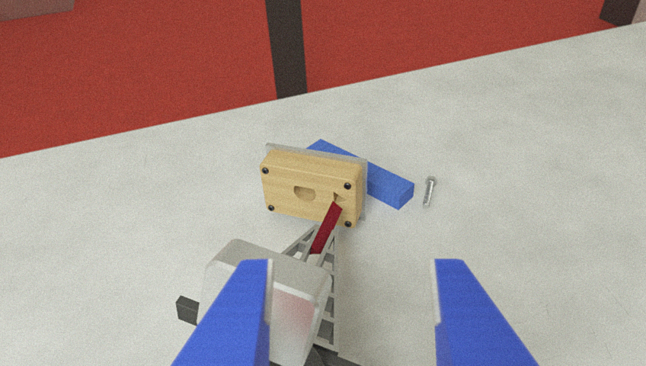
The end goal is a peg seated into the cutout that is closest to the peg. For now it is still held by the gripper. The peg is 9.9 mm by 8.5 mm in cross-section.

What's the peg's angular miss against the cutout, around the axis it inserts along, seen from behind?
10 degrees clockwise
